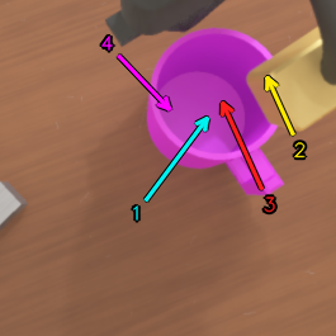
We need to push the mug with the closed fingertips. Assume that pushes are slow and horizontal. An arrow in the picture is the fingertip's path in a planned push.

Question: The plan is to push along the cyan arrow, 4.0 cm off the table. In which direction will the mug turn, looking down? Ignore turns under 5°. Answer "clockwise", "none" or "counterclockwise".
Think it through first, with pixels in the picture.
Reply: The push goes from (146, 199) to (207, 118).
In the picture, it goes mostly up.
The center of mass is at (209, 115).
The push's line passes through the center of mass.
Pushing up, through the center of mass, slides it with almost no turn.
Answer: none
